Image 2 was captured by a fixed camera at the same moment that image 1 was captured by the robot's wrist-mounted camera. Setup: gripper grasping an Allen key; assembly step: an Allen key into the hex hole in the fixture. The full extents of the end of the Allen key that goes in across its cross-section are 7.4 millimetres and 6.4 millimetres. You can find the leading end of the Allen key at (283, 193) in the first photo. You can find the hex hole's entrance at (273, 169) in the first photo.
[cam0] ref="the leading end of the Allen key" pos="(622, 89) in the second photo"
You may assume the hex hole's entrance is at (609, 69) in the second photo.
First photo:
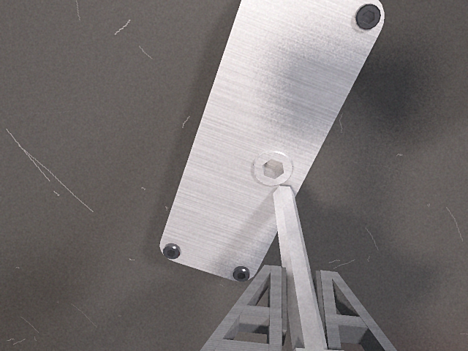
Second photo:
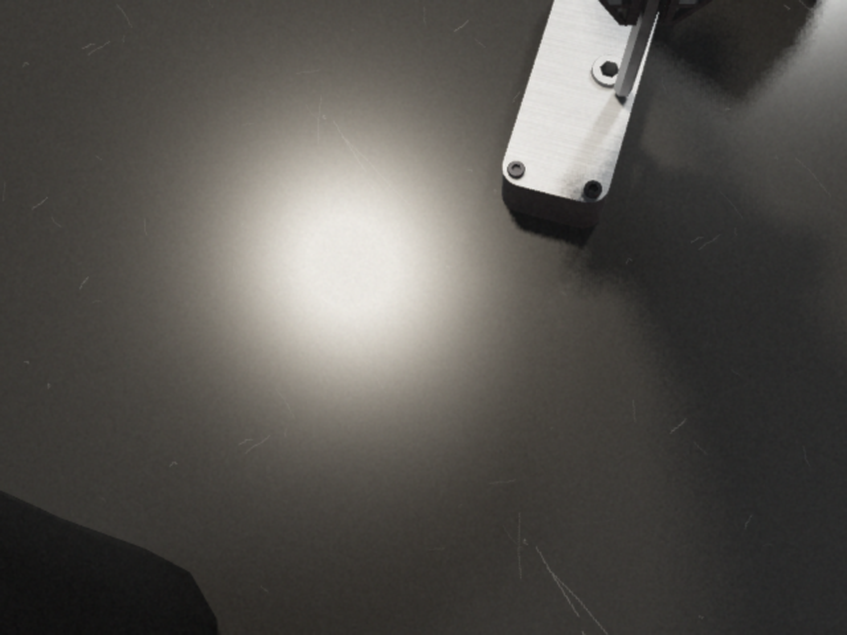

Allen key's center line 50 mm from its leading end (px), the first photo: (300, 293)
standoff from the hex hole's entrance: 0.4 mm
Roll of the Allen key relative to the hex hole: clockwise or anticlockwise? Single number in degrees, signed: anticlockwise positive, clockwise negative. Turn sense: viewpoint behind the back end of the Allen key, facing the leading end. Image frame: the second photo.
16
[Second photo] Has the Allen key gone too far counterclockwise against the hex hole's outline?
Yes
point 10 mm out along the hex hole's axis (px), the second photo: (612, 54)
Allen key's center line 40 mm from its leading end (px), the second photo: (643, 22)
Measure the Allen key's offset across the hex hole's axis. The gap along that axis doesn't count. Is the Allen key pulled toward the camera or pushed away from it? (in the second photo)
pulled
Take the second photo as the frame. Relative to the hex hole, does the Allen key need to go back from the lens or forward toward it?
Back from the lens, 7.8 mm.
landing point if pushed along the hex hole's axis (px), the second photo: (622, 90)
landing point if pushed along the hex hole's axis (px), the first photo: (283, 193)
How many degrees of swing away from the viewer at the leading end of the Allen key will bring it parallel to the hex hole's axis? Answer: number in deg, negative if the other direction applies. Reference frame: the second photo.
4
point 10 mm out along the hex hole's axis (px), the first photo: (273, 184)
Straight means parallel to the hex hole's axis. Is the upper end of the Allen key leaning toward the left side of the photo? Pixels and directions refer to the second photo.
No
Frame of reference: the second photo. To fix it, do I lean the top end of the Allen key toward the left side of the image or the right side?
Left side
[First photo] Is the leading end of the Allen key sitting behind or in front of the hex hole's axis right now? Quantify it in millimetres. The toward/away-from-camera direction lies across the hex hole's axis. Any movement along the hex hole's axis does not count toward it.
behind, 9.6 mm
